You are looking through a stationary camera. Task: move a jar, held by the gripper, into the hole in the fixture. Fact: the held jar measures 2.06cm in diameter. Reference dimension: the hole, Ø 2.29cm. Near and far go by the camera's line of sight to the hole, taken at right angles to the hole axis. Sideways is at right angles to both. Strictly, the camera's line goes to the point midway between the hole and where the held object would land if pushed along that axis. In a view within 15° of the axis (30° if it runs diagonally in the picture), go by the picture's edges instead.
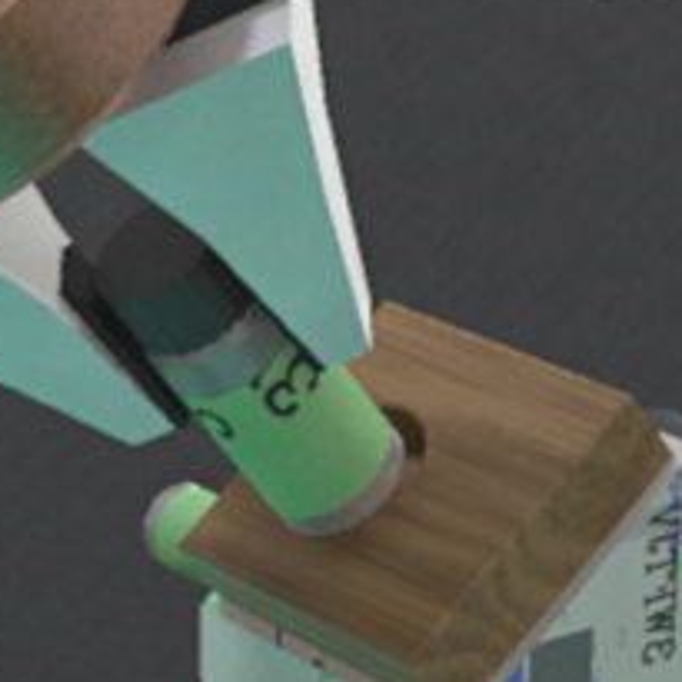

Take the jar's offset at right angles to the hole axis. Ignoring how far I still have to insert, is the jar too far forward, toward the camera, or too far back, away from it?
It's too far forward.

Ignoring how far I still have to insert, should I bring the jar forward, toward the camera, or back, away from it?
I should bring it back.

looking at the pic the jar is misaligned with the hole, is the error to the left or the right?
to the left
